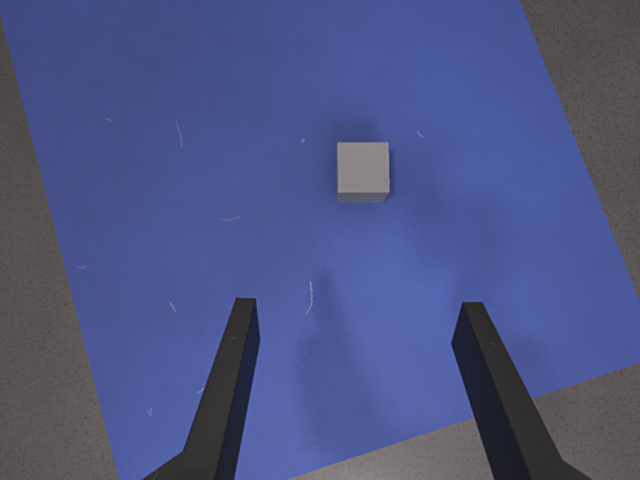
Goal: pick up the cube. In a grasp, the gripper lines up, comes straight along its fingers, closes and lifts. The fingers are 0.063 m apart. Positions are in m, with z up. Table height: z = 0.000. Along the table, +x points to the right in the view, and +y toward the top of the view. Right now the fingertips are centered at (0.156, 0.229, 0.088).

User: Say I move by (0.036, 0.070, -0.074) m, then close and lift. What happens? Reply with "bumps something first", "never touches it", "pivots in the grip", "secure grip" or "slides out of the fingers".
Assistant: bumps something first

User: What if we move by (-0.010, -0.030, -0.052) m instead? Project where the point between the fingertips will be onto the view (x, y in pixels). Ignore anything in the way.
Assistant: (324, 379)

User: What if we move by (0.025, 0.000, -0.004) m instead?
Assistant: (432, 320)
